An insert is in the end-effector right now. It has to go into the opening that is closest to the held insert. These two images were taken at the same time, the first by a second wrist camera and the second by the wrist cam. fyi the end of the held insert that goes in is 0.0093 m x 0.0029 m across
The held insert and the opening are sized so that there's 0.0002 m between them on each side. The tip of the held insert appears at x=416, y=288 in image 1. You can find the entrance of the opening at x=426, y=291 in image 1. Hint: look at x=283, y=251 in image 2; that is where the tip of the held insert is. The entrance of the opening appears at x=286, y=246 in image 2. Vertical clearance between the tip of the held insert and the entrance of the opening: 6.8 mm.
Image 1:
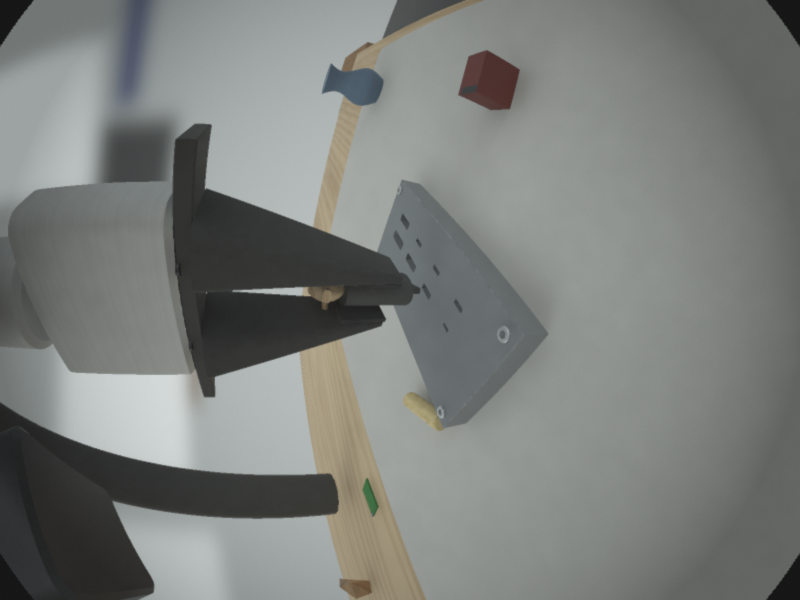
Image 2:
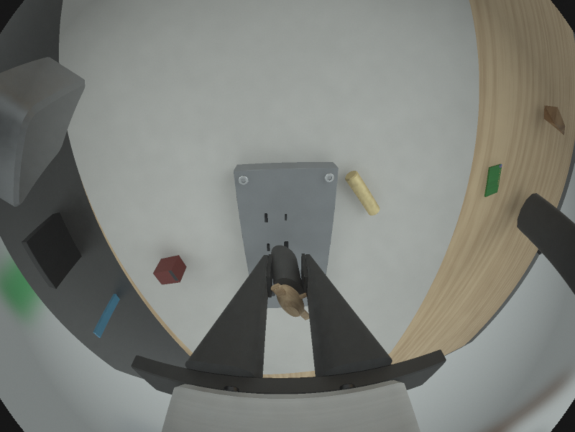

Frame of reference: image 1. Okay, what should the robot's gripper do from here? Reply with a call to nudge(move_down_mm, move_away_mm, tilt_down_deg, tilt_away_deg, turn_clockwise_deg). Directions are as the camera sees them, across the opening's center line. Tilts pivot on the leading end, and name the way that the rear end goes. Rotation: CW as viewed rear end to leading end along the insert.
nudge(0.8, 2.6, -3, -2, 27)
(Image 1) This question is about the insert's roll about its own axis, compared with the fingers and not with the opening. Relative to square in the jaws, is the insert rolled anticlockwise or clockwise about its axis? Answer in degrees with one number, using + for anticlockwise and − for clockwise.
27
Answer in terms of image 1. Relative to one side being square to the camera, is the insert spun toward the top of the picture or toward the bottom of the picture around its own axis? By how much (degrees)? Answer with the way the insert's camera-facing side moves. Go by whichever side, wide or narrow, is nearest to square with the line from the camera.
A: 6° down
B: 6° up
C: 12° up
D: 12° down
D
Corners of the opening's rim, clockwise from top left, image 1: x=423, y=282, x=431, y=295, x=428, y=300, x=421, y=287
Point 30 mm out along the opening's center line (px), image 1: x=364, y=287
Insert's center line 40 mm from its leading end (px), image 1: x=326, y=287
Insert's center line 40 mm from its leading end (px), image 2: x=290, y=300
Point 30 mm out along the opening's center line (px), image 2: x=289, y=279
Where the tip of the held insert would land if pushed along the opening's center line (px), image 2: x=283, y=245
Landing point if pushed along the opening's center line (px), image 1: x=429, y=289
